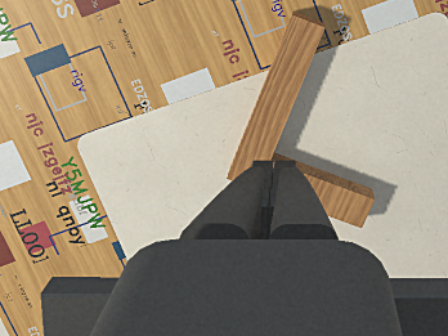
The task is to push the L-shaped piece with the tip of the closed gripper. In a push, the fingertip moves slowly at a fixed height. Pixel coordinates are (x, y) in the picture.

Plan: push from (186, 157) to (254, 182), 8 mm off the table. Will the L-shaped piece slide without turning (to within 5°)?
No
